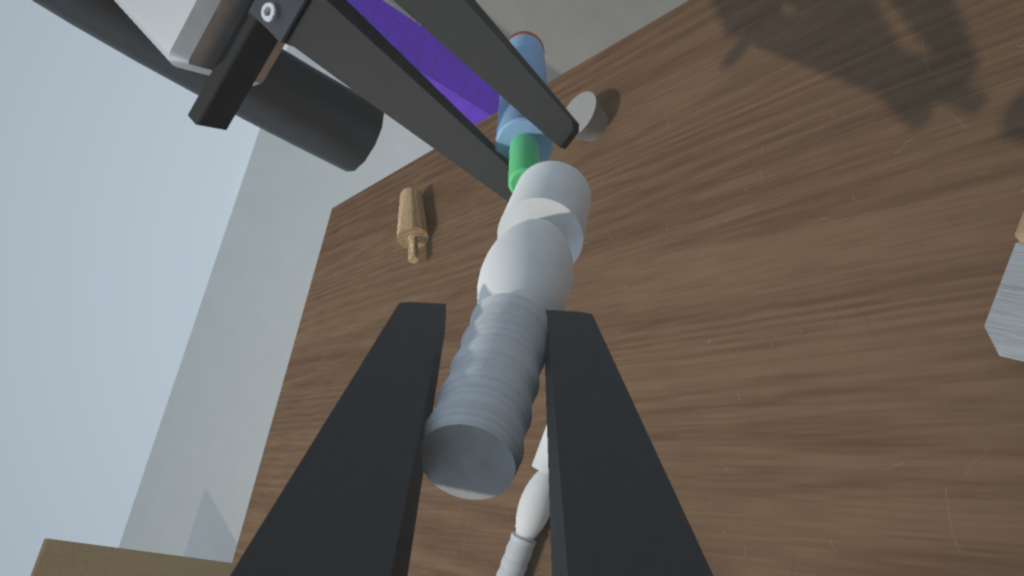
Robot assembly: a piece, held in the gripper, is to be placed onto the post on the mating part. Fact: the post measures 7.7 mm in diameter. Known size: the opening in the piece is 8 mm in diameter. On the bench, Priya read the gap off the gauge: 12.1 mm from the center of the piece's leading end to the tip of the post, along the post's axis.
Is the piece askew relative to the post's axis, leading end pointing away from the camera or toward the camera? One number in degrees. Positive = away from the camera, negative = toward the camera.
+2
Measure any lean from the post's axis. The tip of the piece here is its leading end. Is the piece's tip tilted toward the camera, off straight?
No.
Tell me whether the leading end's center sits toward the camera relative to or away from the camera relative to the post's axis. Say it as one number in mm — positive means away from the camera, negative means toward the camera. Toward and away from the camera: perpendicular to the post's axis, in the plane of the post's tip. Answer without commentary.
-1.8
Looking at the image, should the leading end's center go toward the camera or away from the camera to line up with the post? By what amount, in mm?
away, 1.8 mm
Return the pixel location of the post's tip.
[524, 184]
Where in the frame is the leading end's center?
[553, 196]
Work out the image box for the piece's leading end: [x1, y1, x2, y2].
[515, 160, 591, 231]
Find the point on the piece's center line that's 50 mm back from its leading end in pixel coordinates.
[515, 313]
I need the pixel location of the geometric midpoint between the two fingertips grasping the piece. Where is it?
[495, 317]
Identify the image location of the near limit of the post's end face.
[523, 171]
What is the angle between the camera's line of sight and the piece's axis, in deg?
23 degrees
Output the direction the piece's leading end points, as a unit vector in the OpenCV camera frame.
[0.16, -0.48, 0.86]
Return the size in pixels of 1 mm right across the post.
4.2
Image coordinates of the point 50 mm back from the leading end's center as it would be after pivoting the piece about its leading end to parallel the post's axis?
[564, 324]
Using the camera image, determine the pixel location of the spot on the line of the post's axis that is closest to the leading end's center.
[524, 205]
